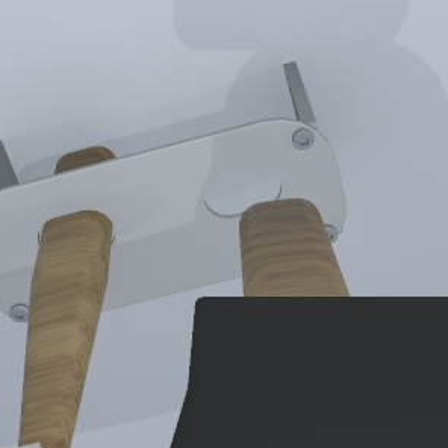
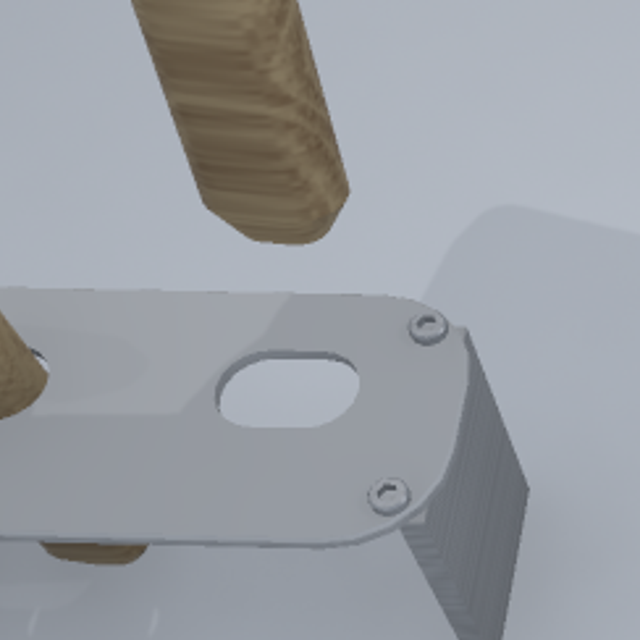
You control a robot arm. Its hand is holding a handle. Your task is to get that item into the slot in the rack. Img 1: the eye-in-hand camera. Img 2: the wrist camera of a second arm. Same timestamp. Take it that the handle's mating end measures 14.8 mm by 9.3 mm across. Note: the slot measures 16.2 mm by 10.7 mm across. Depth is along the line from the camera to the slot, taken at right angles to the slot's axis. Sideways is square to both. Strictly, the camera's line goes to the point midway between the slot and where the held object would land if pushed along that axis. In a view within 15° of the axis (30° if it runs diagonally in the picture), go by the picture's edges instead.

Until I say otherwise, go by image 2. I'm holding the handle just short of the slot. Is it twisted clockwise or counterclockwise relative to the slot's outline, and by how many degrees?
Clockwise, 7 degrees.

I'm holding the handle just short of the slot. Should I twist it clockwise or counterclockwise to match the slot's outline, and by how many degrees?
Counterclockwise, 7 degrees.

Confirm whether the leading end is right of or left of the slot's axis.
Right

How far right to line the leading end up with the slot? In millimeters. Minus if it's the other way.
-7.8

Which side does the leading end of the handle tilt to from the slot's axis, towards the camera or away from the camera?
Towards

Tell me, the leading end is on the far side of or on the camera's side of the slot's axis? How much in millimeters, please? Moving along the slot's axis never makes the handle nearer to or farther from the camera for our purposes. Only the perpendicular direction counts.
Far side, 0.3 mm

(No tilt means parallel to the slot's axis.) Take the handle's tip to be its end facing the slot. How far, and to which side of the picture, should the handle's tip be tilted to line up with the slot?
8° to the right

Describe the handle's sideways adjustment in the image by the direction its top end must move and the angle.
Left, 8°
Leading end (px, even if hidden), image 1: (279, 218)
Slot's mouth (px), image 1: (242, 192)
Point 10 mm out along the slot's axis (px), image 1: (246, 217)
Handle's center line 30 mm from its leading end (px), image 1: (291, 275)
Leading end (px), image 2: (287, 228)
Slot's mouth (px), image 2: (287, 388)
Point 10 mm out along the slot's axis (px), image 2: (254, 330)
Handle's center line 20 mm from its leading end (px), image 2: (228, 42)
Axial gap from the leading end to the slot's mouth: 20.9 mm
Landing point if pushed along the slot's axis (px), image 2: (351, 358)
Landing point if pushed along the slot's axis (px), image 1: (267, 165)
